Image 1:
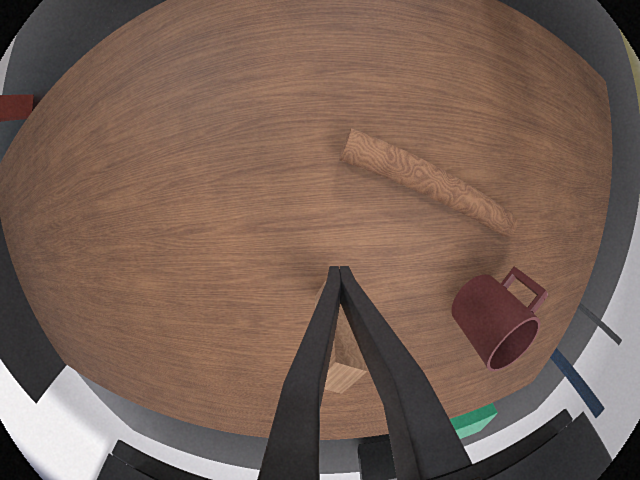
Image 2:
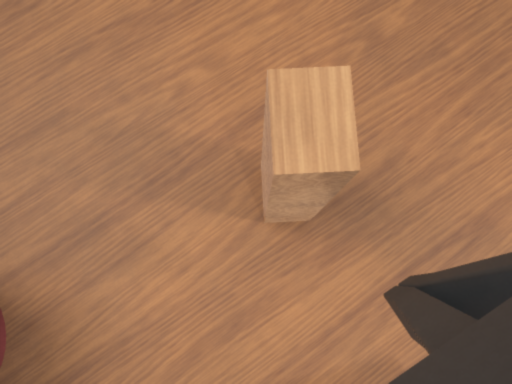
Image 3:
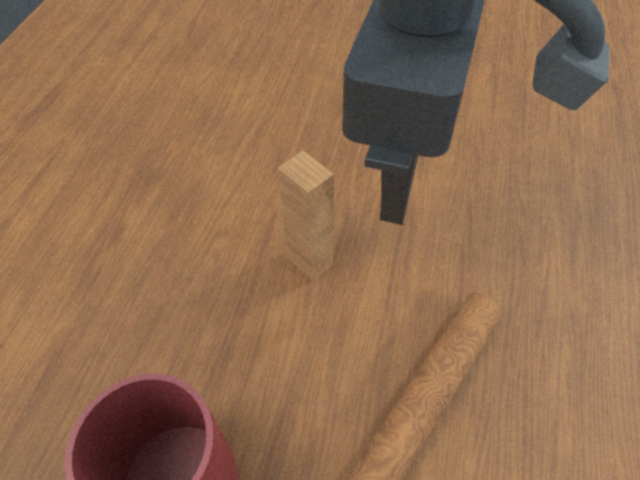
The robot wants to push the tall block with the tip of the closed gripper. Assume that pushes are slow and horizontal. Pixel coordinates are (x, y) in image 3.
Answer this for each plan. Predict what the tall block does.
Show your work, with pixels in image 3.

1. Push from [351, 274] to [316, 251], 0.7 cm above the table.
Center of mass: [308, 221]
Looking along the push, its line passes 0.8 cm right of the center of mass.
Pushing on the right turns it counterclockwise.
Answer: It slides, and turns counterclockwise by about 25° (seen from above).
